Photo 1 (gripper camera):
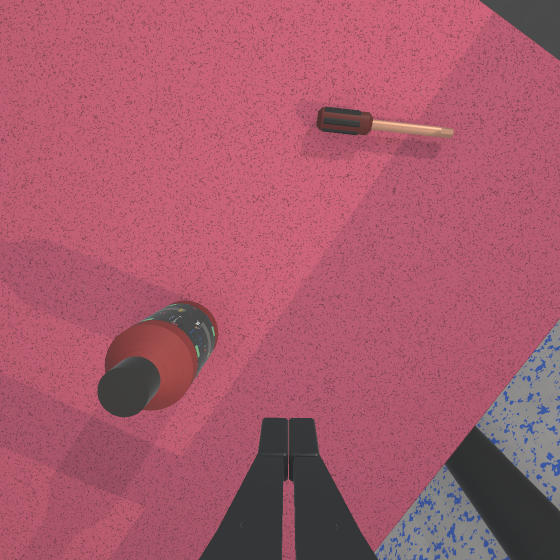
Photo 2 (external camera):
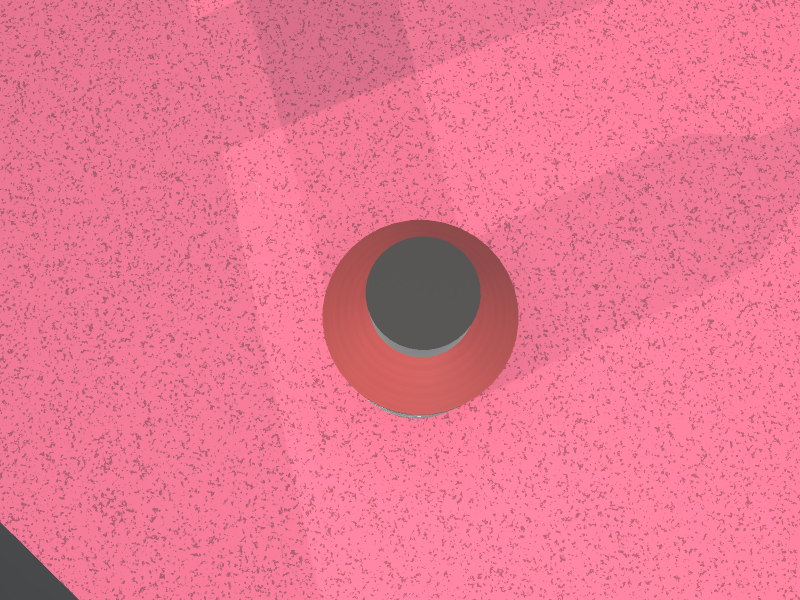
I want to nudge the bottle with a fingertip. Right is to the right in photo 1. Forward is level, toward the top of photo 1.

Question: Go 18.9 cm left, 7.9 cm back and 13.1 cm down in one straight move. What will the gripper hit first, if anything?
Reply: Nothing
